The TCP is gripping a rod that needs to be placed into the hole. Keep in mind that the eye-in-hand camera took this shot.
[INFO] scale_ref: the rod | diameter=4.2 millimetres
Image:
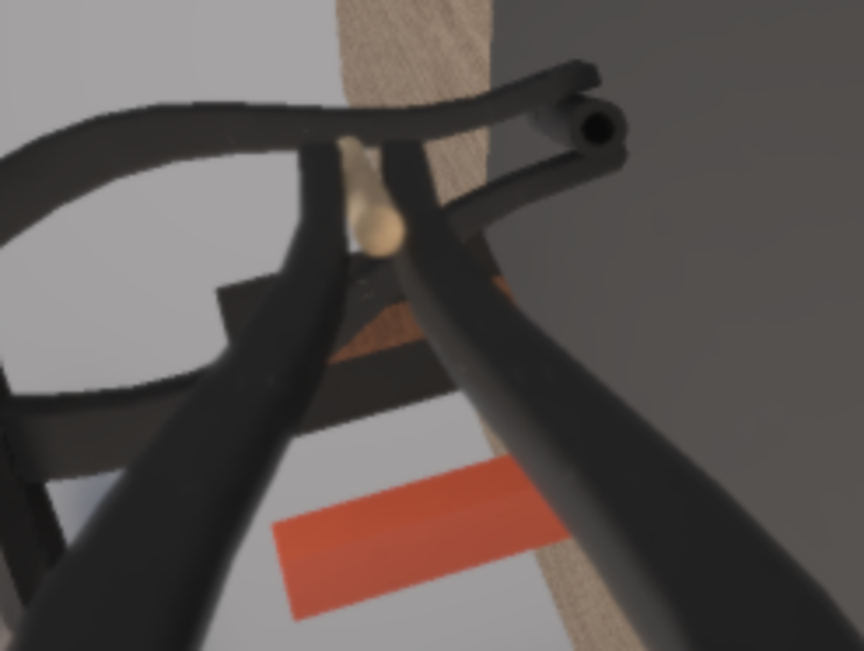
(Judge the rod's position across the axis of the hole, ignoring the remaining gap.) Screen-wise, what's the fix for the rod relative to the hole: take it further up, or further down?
Take it further up on the screen.
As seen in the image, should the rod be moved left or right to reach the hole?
Right
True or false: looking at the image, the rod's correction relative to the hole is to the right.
True
